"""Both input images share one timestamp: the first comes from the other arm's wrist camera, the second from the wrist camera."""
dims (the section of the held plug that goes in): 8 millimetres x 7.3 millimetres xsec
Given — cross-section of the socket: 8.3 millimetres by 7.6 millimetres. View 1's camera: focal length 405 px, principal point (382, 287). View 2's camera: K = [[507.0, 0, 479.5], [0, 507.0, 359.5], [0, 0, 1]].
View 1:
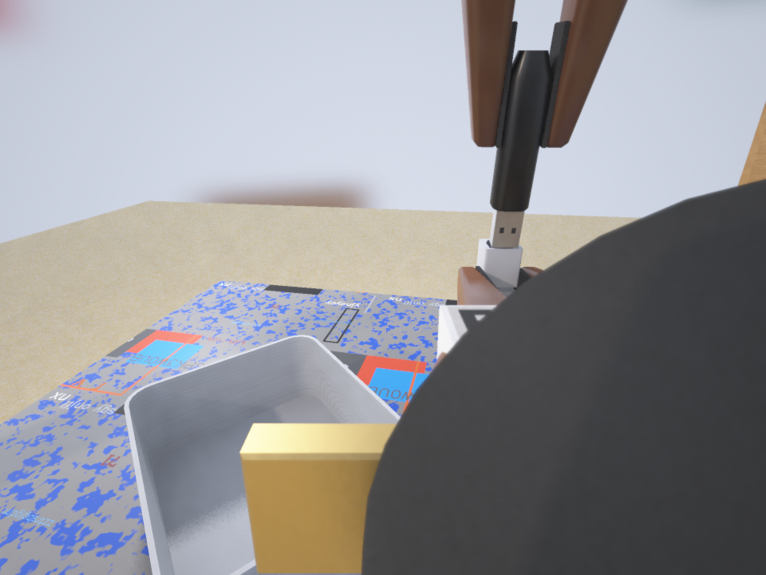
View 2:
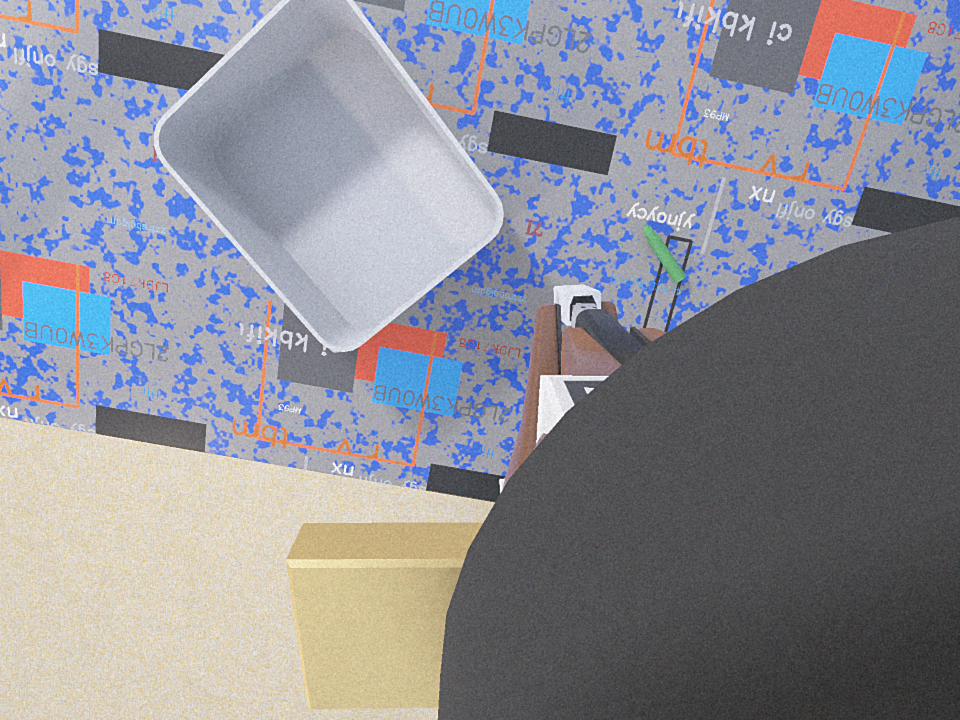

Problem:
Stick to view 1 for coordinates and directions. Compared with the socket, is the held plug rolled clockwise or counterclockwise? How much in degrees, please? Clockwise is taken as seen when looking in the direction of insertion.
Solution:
4° clockwise
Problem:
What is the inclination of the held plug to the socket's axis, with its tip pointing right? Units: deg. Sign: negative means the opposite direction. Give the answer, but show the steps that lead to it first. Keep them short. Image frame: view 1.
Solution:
Tip at (502, 243)
50 mm back along its center line: (531, 61)
If it were straight, that would be at (525, 62)
The difference has a component of 5.8 px right
At about 4.06 px/mm, that's 5.8 / 4.06 = 1.4 mm
Its back end leans asin(1.4 / 50) = 2° that way, so its tip points left
Final answer: -2
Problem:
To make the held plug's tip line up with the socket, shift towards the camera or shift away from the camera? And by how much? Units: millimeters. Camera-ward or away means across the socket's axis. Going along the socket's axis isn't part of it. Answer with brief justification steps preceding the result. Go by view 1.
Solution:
View 1: tip at (502, 243), socket at (500, 243)
View 2: tip at (584, 314), socket at (583, 308)
Let g be the gap along the axis, d the offset away from view 1's camera, and s the offset to the right in view 1
s ≈ 0.7 mm
In view 1 it looks 0.3 mm out along the axis: 0.96 g + 0.29 d = 0.3
In view 2 it looks 1.4 mm across the axis (down is positive): -0.96 d - 0.29 s = 1.4
Solving: g = 0.8 mm, d = -1.7 mm
Final answer: 1.7 mm away
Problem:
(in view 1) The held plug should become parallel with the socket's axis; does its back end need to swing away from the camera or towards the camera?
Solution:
Away
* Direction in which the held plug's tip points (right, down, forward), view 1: [0.01, 0.86, 0.51]
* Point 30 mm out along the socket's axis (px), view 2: (607, 323)
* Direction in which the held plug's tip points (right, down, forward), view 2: [-0.02, -0.34, 0.94]
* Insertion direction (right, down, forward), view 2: [-0.02, -0.23, 0.97]
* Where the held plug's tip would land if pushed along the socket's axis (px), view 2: (583, 313)
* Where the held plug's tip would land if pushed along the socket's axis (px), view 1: (502, 245)
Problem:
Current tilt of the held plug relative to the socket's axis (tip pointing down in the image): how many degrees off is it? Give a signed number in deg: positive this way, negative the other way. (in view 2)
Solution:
-7
